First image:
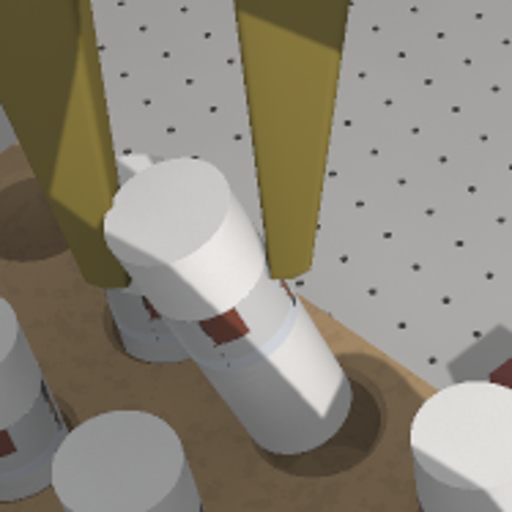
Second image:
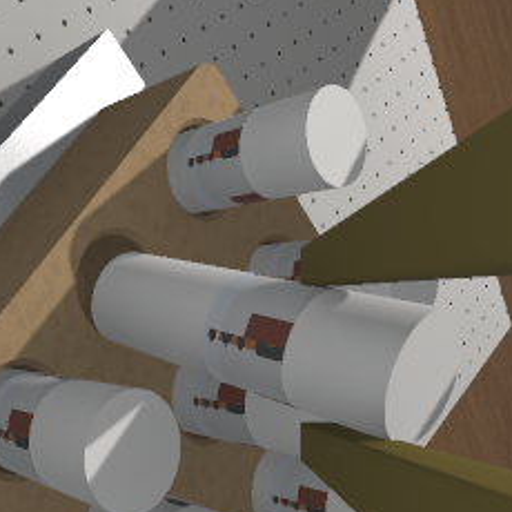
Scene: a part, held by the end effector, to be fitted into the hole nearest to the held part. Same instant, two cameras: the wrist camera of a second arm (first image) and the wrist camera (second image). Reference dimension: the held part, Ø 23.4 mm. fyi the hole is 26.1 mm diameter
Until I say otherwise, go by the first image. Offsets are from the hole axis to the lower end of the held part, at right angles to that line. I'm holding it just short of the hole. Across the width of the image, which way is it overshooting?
To the left.

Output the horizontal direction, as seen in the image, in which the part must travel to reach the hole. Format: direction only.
right

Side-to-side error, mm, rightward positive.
-3.2 mm

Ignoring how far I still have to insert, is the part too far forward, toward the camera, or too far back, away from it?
It's too far back.

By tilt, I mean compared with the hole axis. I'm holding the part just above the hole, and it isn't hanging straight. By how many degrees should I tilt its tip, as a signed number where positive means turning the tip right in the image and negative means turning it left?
-13°
